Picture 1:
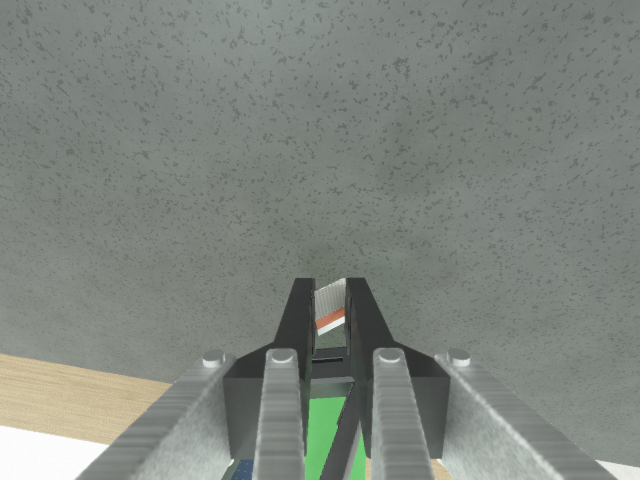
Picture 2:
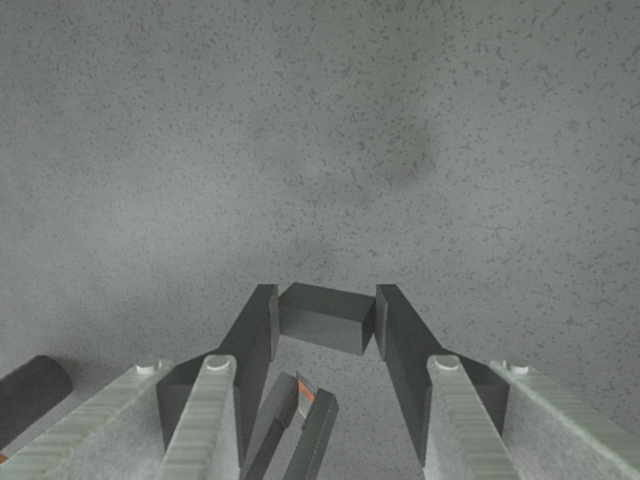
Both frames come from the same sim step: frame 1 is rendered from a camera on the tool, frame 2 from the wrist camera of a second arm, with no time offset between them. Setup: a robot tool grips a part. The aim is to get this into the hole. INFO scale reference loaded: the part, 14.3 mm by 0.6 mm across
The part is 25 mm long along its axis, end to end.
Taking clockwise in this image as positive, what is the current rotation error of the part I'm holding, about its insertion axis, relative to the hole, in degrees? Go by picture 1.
-27°

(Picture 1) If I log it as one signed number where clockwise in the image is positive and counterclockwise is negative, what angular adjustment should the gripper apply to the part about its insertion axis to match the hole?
27°

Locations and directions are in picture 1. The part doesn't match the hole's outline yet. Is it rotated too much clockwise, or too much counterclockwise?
It's rotated too much counterclockwise.

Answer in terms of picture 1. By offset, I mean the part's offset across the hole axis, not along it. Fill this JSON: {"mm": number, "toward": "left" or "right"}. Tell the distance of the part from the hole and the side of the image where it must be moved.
{"mm": 7, "toward": "left"}

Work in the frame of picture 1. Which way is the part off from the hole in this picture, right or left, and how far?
Right, 7 mm

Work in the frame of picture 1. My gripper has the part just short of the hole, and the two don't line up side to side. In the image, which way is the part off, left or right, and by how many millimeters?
Right, 7 mm

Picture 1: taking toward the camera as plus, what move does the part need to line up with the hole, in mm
-3 mm

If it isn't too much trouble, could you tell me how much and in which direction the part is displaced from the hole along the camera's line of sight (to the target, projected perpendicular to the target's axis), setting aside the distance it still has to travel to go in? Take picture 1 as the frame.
3 mm toward the camera

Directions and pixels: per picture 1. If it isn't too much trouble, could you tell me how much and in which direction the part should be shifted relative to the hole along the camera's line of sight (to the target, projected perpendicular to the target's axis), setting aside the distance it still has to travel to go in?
3 mm away from the camera

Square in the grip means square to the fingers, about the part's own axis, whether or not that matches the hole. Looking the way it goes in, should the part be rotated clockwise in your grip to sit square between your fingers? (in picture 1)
Yes

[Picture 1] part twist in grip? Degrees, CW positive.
-27°

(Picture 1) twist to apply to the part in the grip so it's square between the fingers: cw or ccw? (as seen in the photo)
cw
